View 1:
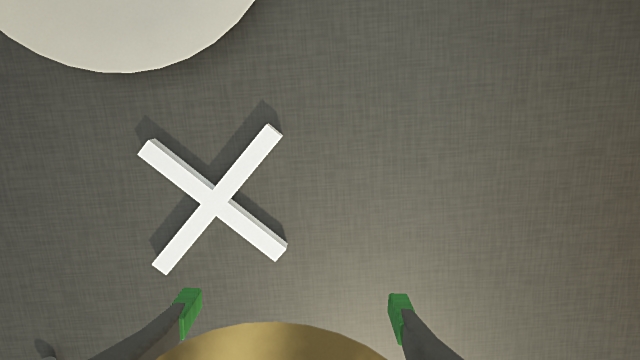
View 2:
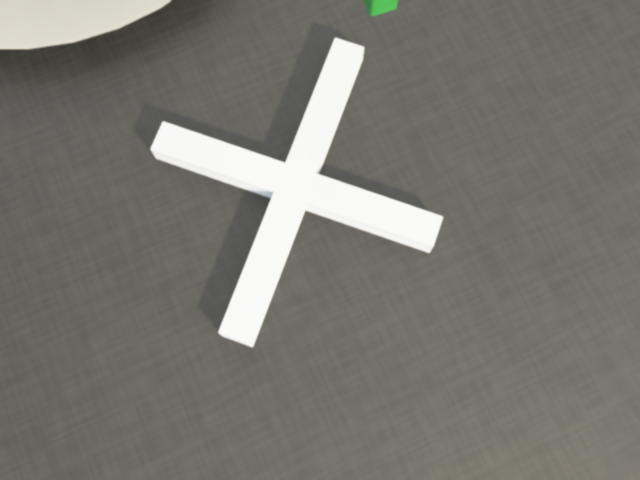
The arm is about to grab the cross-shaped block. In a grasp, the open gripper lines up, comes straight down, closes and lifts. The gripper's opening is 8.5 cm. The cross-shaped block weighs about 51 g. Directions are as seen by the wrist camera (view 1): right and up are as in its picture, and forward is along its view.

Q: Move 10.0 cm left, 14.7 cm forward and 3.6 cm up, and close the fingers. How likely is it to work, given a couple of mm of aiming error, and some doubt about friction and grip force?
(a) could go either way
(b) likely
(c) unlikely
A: a

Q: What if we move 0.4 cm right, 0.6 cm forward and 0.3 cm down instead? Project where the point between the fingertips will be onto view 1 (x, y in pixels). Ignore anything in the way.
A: [305, 303]

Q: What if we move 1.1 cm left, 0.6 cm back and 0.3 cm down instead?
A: [268, 311]

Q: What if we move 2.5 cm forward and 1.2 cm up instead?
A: [298, 261]

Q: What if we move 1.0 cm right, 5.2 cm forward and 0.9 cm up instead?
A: [317, 256]

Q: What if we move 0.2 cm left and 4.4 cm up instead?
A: [290, 205]

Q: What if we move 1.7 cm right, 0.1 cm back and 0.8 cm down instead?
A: [332, 319]

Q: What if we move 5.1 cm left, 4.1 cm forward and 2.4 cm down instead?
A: [211, 317]
